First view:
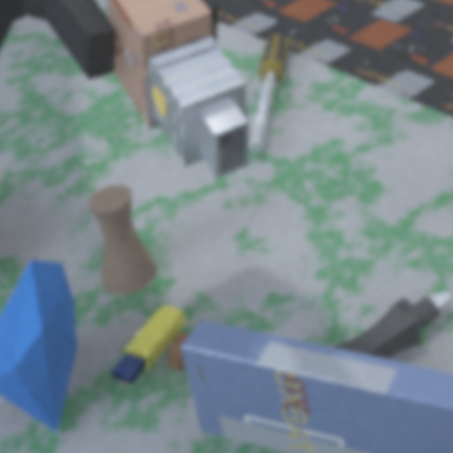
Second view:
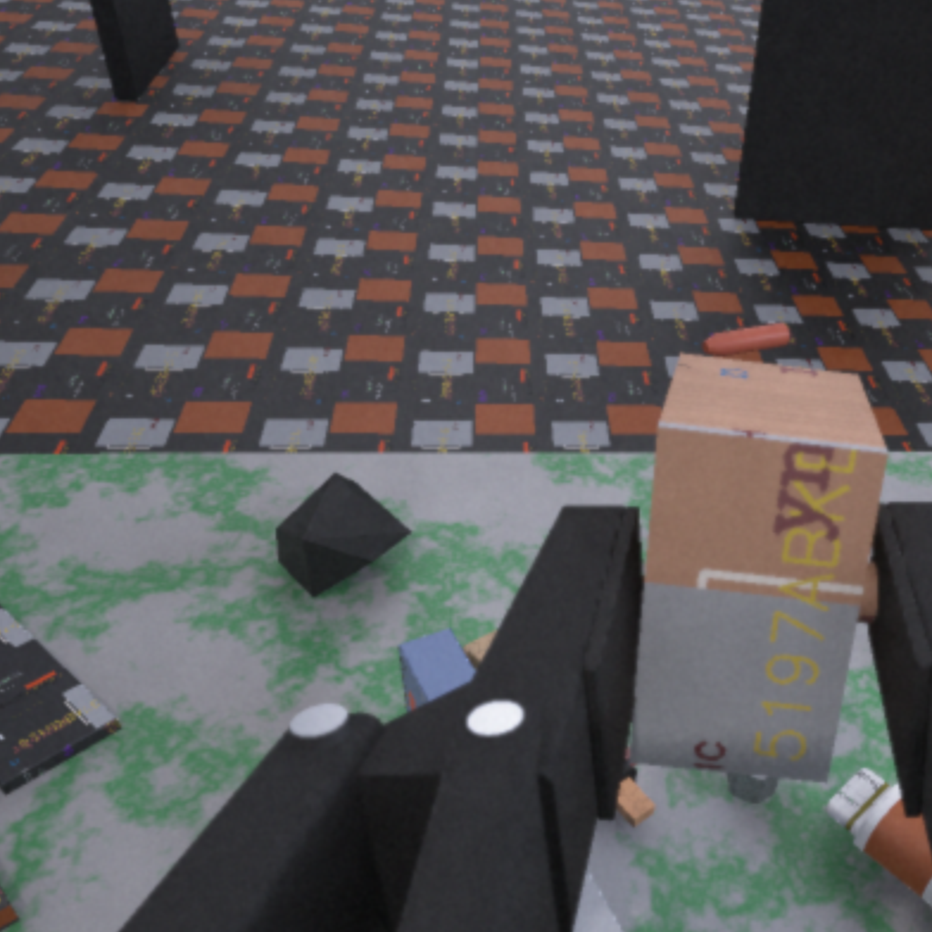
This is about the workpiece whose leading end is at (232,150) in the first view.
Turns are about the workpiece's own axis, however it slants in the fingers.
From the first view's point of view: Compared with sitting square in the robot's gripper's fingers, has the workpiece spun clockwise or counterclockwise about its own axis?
Counterclockwise
